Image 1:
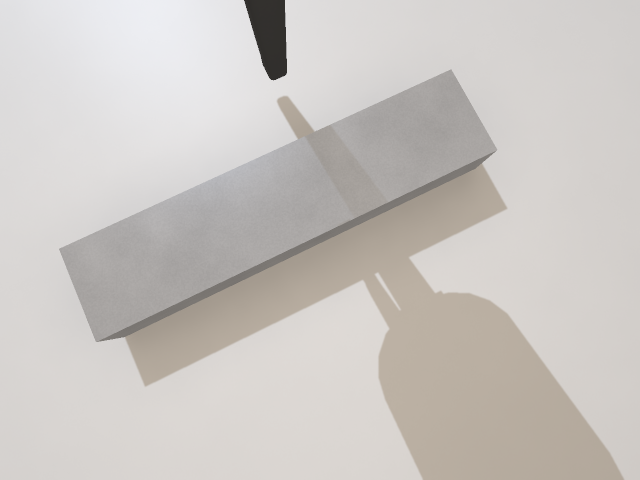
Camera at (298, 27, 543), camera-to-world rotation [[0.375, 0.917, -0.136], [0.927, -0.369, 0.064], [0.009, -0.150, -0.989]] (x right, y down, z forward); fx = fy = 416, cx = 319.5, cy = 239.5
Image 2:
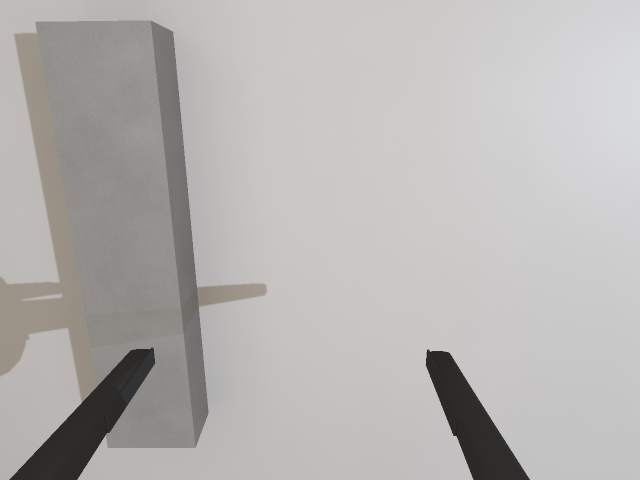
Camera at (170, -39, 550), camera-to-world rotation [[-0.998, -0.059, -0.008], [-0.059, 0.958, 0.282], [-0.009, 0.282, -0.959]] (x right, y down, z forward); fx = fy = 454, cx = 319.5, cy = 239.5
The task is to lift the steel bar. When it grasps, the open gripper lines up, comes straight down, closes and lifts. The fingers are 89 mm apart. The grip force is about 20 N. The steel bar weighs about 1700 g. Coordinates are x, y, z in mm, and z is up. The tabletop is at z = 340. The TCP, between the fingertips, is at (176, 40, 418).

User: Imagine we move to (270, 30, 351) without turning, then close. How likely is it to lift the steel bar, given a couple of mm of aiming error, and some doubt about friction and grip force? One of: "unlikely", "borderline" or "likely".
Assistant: borderline

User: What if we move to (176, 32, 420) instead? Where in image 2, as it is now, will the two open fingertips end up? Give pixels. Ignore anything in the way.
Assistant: (151, 339) and (430, 341)

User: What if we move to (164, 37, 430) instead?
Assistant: (180, 370) and (477, 373)

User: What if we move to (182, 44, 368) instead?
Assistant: (183, 304) and (387, 305)

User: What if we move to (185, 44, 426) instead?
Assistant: (117, 380) and (400, 382)

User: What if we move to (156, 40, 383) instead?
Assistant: (235, 312) and (456, 313)

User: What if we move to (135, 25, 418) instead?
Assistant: (280, 322) and (559, 324)

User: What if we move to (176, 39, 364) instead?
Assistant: (197, 290) and (400, 292)

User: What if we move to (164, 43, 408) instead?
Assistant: (200, 352) and (453, 354)
